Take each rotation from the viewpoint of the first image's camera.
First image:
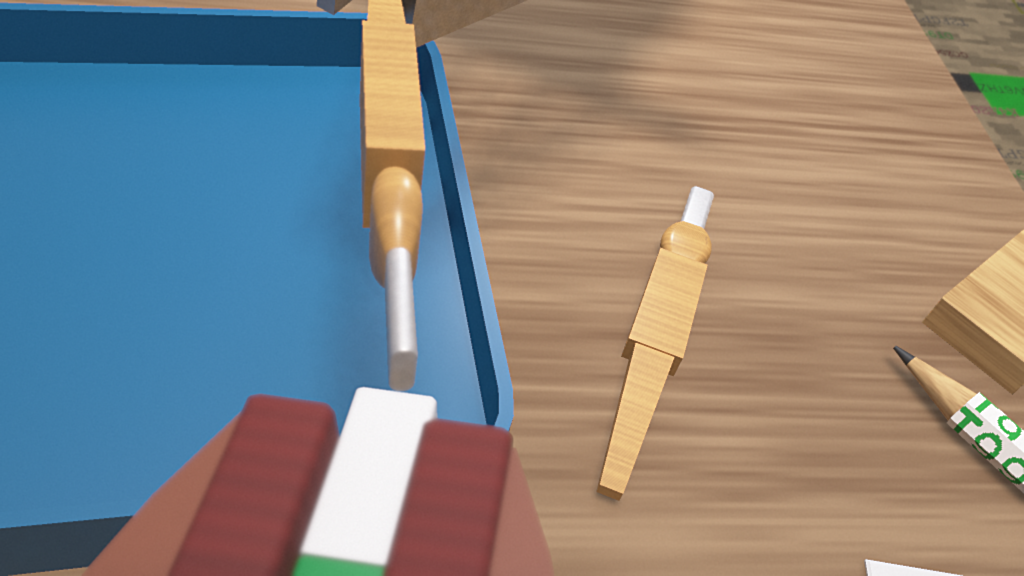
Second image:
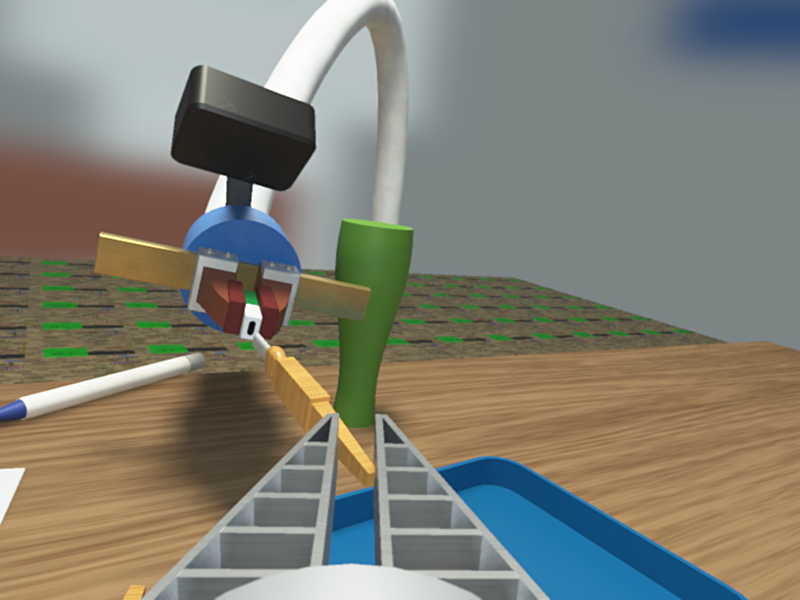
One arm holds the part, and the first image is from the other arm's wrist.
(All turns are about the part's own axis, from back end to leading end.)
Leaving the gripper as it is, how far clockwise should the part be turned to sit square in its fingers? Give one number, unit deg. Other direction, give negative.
+9.2
